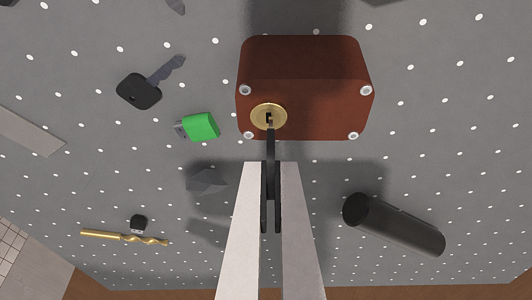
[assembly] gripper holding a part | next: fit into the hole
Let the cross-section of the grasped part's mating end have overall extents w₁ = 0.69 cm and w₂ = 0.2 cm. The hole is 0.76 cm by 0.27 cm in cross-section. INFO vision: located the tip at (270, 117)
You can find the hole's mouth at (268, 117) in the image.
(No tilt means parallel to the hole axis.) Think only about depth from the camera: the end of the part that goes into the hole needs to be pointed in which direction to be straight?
Toward the camera

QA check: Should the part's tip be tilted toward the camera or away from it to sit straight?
The tip should be tilted 19.2° toward the camera.

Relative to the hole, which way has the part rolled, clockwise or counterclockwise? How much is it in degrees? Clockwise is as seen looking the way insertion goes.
0.0 degrees

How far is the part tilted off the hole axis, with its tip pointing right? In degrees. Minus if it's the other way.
-0.2
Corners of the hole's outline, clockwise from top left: (266, 112), (271, 112), (271, 123), (266, 123)
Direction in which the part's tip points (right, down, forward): [0.01, -0.50, 0.87]

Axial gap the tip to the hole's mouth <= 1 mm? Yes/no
Yes
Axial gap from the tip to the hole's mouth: 0.5 mm
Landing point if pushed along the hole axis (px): (270, 117)
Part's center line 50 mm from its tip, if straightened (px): (269, 203)
